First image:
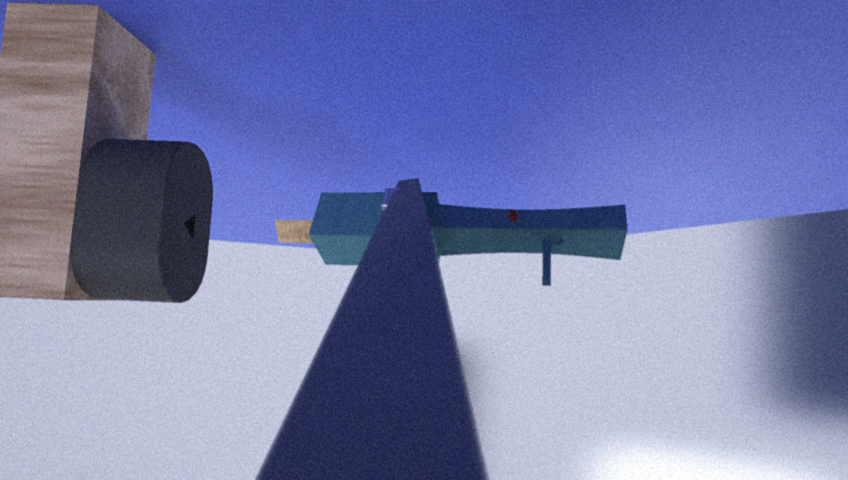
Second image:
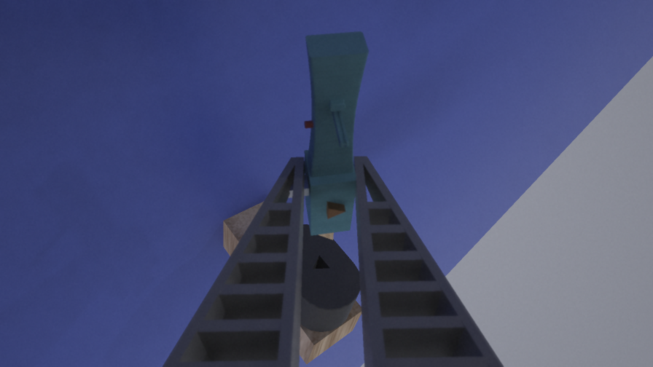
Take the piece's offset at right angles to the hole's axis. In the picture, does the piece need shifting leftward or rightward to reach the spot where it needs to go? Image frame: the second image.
It needs shifting rightward.
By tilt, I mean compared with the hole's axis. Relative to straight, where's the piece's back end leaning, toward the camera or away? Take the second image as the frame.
It's leaning toward the camera.
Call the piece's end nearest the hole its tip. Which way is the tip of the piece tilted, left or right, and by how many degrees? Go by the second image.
Right, 6 degrees
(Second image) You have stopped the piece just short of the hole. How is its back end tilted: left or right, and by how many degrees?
Left, 6°
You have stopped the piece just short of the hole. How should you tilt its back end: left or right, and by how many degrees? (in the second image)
Right, 6°
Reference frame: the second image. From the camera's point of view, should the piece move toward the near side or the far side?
Toward the far side.
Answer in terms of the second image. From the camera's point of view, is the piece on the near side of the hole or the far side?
The near side.
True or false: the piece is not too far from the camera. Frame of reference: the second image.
True
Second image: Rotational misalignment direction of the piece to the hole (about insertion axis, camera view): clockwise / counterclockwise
clockwise
